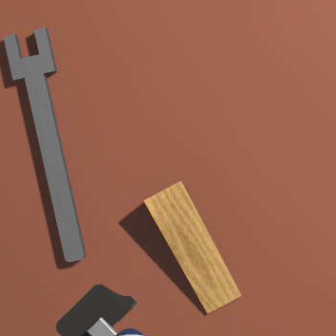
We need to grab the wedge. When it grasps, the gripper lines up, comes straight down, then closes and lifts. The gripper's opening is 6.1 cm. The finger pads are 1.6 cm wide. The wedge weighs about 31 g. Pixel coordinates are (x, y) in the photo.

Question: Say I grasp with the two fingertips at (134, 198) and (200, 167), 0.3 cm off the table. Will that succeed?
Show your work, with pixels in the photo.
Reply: Way in: clear.
The fingers overlap it by 2.3 cm from their tips.
Width at the pads: 3.1 cm
Once gripped, the pads press on it head-on.
Weight: about 31 g
Center of mass: (185, 232), 3.9 cm horizontally from the middle of where it's gripped
The pads can hold that.
Answer: Yes
